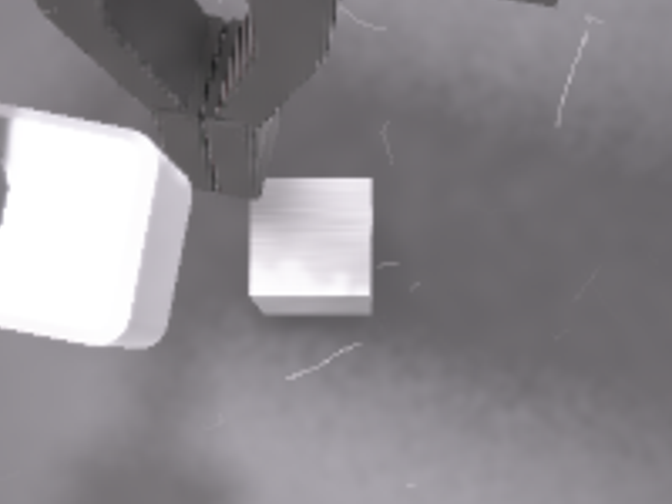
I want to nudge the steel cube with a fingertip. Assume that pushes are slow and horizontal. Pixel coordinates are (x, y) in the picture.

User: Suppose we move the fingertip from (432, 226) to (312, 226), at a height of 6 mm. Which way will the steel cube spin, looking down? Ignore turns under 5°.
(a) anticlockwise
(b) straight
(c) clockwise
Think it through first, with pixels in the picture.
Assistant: In the picture, it goes mostly left.
The center of mass is at (314, 249). Projected to the push's height, it's at (316, 256).
The push's line passes above the center of mass.
Pushing left, above the center of mass, turns it counterclockwise.
Answer: a
